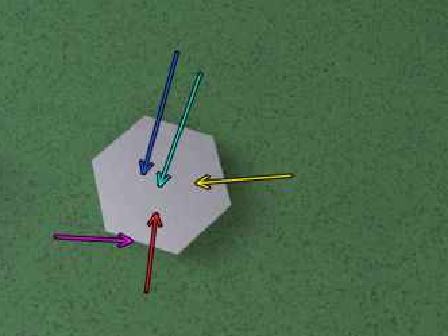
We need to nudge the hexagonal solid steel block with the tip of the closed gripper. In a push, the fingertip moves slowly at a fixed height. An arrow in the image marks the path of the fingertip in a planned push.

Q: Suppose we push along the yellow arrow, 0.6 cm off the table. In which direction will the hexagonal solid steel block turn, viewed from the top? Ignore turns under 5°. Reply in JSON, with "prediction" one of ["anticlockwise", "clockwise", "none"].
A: {"prediction": "none"}
